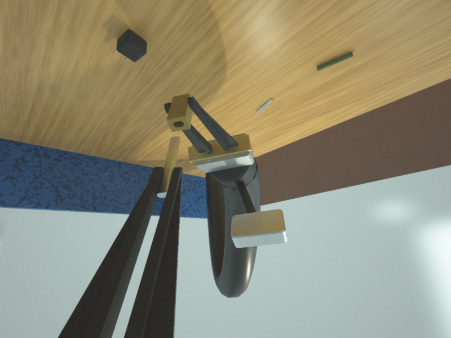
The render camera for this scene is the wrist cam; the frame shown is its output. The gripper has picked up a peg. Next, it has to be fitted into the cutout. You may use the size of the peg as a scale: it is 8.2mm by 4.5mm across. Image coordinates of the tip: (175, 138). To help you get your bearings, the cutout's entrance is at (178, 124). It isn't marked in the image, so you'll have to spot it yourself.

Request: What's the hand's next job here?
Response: It's lined up and straight, so guide it straight in.

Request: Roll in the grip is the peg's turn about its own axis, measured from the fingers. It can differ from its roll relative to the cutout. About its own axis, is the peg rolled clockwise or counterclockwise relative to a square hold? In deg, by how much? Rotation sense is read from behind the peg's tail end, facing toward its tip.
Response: Can't tell exactly from this view: probably between 5 degrees clockwise and 25 degrees counterclockwise. I'd look again from closer, or from another side.

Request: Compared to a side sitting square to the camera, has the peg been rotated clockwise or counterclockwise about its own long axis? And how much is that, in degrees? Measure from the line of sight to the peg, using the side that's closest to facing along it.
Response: Can't tell exactly from this view: probably between 8 degrees counterclockwise and 38 degrees counterclockwise. I'd look again from closer, or from another side.

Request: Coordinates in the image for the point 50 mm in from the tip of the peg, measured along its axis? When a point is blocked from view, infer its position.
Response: (165, 187)

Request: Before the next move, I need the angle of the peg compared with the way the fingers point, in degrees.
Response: 7 degrees

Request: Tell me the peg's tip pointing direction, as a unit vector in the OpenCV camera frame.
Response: [-0.02, -0.71, 0.71]

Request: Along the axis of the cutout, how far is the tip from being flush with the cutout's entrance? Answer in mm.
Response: 19.7 mm

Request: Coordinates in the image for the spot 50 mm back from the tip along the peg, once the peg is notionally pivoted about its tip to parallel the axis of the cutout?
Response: (165, 187)

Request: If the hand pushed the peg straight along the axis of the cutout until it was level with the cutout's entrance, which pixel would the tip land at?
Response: (178, 124)

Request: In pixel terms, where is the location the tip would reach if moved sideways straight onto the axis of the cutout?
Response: (175, 138)
